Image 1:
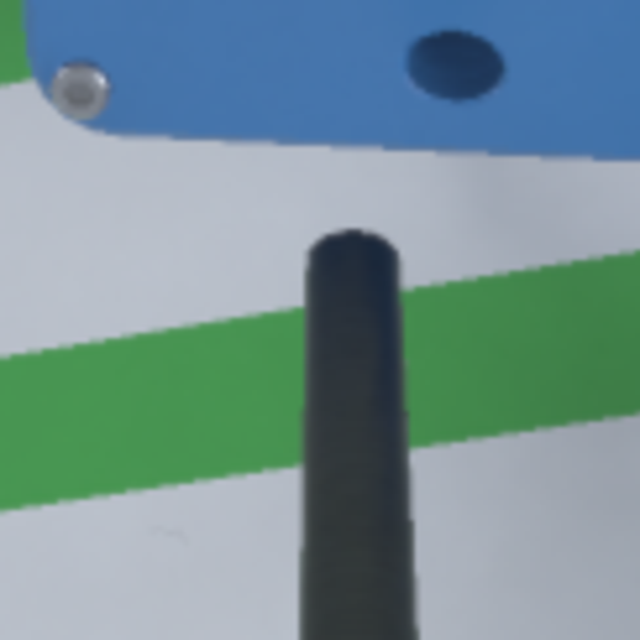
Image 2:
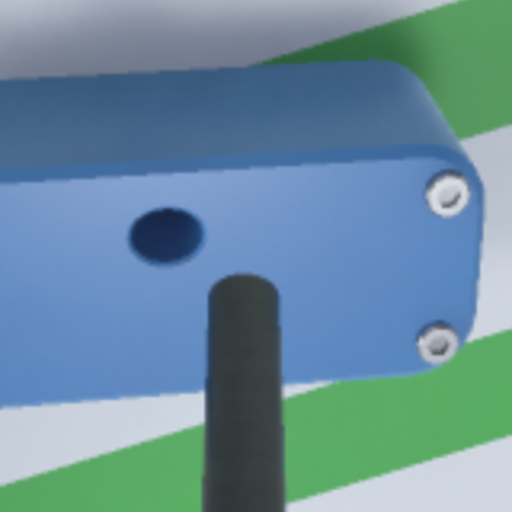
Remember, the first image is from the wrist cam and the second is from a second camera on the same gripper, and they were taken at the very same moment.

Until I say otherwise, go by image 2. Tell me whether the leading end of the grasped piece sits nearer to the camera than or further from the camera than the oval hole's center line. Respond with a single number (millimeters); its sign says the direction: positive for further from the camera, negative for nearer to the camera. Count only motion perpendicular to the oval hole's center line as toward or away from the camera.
-3.5
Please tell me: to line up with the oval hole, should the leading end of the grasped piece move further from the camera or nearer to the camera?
further
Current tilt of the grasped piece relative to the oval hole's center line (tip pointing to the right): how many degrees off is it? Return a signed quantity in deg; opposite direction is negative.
+9
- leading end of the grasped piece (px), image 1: [353, 261]
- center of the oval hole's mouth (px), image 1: [453, 68]
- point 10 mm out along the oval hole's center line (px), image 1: [440, 118]
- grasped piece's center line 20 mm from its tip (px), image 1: [355, 393]
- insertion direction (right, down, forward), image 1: [0.18, -0.27, 0.95]
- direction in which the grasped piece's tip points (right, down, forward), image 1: [0.02, -0.26, 0.97]
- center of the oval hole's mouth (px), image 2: [167, 237]
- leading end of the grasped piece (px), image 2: [244, 298]
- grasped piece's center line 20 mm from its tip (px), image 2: [244, 395]
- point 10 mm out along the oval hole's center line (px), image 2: [177, 275]
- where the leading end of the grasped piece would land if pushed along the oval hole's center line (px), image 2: [209, 194]
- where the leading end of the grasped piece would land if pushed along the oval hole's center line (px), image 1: [397, 115]
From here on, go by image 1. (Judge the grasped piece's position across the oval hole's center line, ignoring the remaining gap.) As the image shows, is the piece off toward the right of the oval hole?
No
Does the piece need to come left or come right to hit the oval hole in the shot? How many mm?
Right, 3.6 mm
